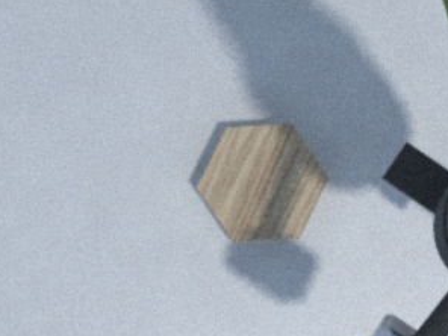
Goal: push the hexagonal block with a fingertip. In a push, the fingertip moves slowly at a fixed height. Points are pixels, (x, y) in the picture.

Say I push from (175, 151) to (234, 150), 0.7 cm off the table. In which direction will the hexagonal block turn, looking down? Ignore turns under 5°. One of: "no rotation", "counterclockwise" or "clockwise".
clockwise
